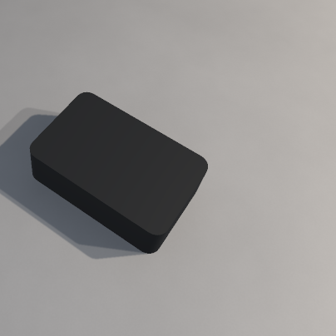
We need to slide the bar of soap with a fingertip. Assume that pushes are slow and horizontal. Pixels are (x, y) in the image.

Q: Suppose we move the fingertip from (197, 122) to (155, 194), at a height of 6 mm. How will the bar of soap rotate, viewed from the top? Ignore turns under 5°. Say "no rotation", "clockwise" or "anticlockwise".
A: clockwise
